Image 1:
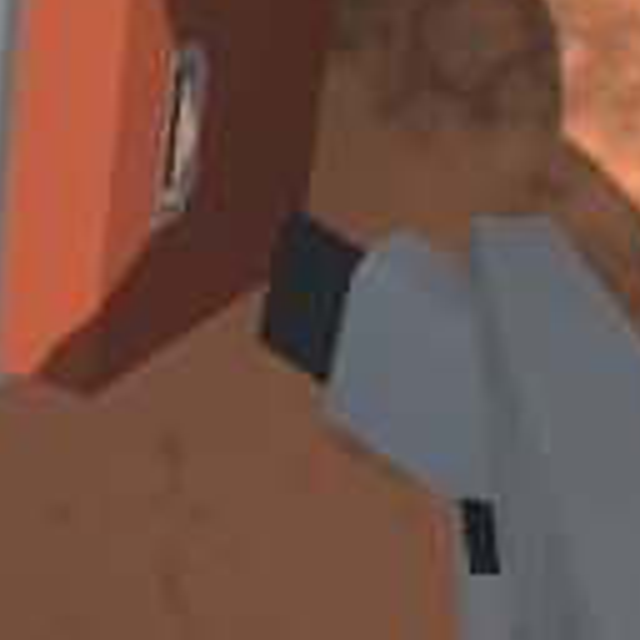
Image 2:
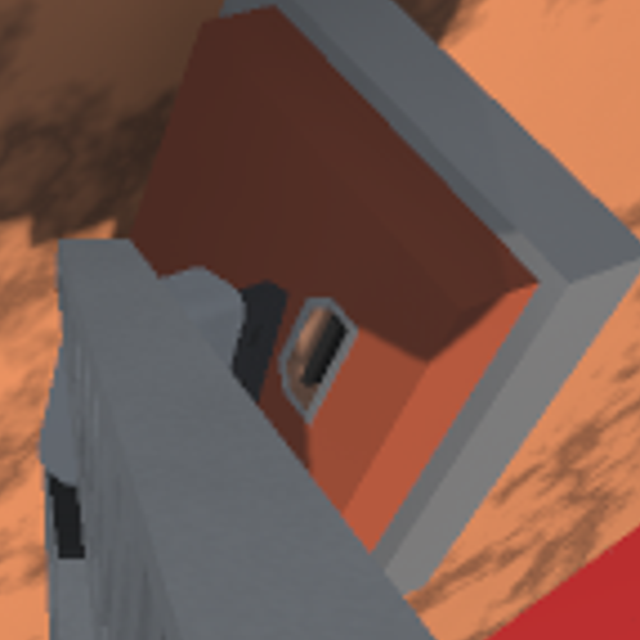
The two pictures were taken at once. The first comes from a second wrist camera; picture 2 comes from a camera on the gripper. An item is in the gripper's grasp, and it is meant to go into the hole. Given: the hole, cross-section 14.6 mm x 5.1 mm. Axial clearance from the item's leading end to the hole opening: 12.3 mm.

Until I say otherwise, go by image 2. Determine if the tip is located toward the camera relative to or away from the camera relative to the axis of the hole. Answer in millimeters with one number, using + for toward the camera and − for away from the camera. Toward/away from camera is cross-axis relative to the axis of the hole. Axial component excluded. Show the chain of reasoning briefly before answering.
Image 2: tip at (256, 340), hole at (313, 354)
Image 1: tip at (281, 271), hole at (182, 133)
Let g be the gap along the axis, d the offset away from image 2's camera, and s the offset downward in image 2
s ≈ -3.2 mm
In image 2 it looks 4.7 mm out along the axis: 0.82 g + 0.58 d + 0.01 s = 4.7
In image 1 it looks 9.5 mm across the axis (down is positive): -0.99 d - 0.16 s = 9.5
Solving: g = 12.2 mm, d = -9.1 mm
Final answer: +9.1
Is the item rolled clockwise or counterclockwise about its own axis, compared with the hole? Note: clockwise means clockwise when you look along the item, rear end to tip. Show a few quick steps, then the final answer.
Across its tip, its midline runs from (239, 329) to (274, 352)
Matched to the hole, that would run from (241, 325) to (271, 356)
So it's rolled about 16° counterclockwise
Final answer: counterclockwise
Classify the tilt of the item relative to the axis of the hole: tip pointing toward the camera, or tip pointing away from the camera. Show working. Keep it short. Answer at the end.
If it were straight, the item would be seen about 56° from end-on
It's seen about 41° from end-on
Its rear end leans 56 - 41 = 15° toward the camera, so its tip points away from the camera
Final answer: away
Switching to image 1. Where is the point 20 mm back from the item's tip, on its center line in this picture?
(464, 388)
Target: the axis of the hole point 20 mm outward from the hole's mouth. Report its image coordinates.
(381, 186)
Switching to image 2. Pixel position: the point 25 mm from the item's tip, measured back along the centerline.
(87, 404)
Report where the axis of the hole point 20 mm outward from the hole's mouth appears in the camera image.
(164, 407)
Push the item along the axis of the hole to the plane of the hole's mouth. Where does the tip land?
(349, 308)
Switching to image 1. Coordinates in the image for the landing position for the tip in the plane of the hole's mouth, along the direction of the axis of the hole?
(163, 236)
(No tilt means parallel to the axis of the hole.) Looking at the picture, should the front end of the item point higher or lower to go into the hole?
lower
